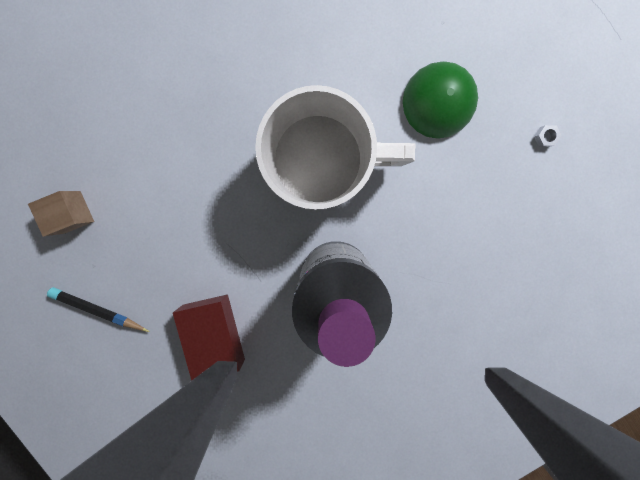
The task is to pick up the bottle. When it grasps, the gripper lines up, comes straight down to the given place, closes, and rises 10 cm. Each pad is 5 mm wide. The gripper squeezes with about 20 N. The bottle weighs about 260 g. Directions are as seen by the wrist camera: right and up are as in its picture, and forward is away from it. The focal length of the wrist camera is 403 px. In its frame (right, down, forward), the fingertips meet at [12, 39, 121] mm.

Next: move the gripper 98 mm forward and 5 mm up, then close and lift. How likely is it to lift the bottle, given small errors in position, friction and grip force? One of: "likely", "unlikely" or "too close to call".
too close to call

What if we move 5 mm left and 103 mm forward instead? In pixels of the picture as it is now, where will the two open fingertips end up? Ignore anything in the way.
[266, 309] and [400, 312]

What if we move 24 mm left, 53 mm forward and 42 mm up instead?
[207, 231] and [378, 235]

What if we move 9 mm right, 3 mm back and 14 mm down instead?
[266, 420] and [521, 427]

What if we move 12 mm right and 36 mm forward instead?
[287, 339] and [478, 343]

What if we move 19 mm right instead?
[301, 368] and [549, 374]
